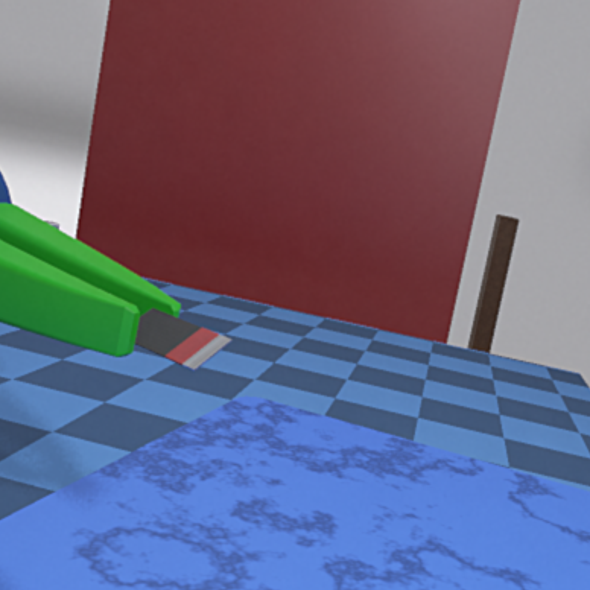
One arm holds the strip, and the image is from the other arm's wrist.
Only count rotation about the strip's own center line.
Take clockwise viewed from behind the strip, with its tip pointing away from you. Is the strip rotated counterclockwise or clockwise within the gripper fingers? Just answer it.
clockwise

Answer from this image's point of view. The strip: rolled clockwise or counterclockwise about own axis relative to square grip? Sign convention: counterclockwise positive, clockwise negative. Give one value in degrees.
29

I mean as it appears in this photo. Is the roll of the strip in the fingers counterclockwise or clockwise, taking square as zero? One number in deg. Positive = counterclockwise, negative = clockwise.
29
